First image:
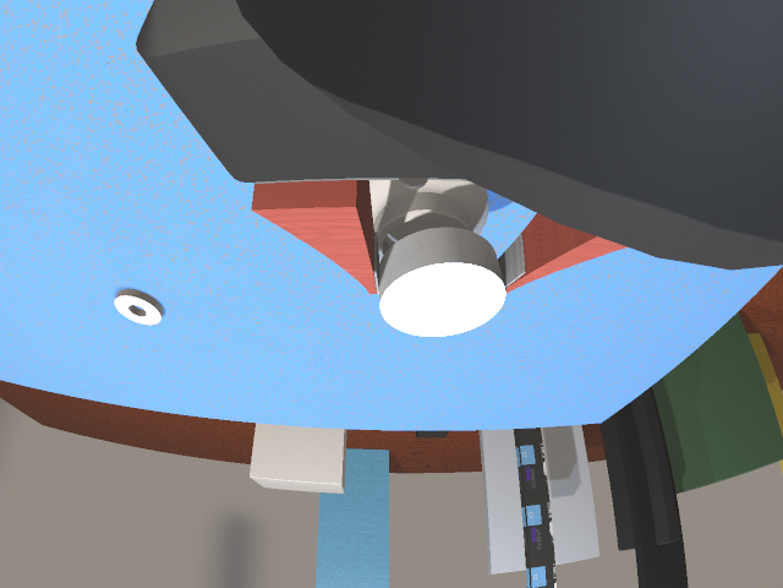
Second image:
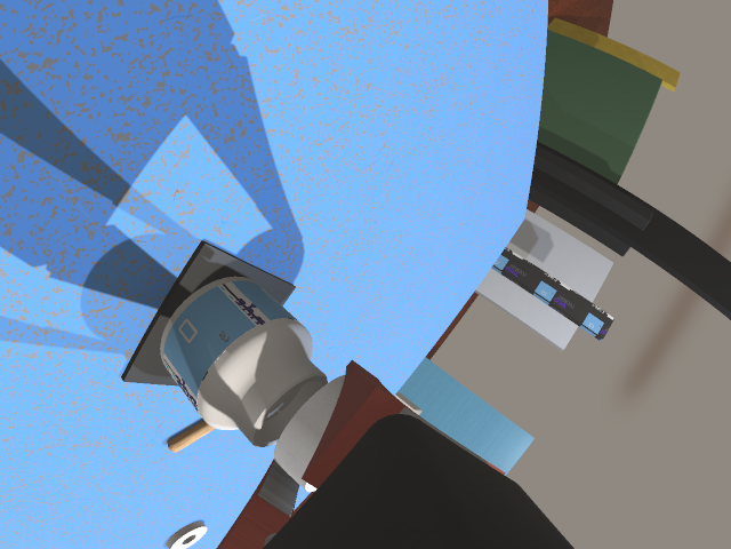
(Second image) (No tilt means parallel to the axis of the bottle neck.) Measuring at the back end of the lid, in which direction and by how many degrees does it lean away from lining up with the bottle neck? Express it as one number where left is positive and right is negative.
-2.3°

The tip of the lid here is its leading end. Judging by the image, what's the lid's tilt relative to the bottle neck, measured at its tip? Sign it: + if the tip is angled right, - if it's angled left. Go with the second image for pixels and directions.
-2.3°

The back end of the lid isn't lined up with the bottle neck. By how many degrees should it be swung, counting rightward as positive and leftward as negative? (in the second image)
-2.3°

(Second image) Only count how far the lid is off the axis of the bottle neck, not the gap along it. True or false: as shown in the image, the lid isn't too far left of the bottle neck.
True

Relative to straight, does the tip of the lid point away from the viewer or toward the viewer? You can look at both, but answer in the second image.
away

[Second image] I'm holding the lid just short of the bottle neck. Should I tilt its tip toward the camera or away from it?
Toward the camera.

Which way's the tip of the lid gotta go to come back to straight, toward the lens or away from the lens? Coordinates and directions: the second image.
Toward

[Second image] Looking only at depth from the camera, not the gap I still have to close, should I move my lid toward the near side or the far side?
Toward the far side.
